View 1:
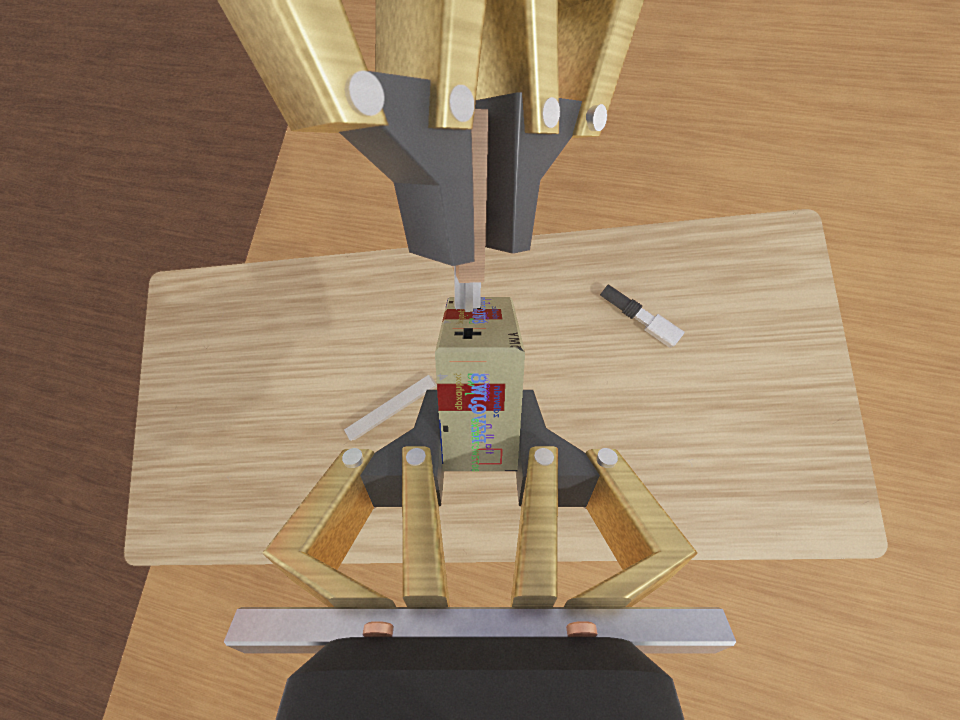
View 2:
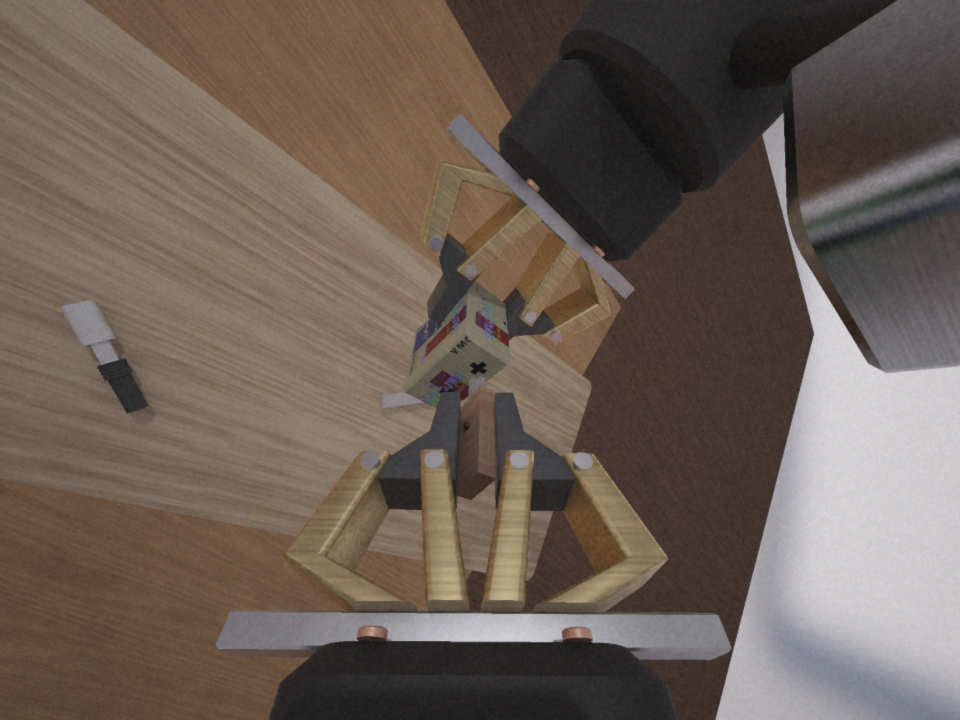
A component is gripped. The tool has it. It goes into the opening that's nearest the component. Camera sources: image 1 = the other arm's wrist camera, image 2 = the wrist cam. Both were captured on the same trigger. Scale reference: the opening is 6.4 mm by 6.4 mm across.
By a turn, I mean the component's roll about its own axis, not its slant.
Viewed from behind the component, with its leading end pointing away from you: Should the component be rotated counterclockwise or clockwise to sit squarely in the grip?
counterclockwise

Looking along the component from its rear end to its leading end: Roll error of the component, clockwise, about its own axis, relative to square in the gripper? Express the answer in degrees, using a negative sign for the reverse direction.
30

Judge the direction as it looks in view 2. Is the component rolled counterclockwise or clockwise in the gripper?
clockwise

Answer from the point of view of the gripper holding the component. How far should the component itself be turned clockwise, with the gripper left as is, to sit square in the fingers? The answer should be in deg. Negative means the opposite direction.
-30
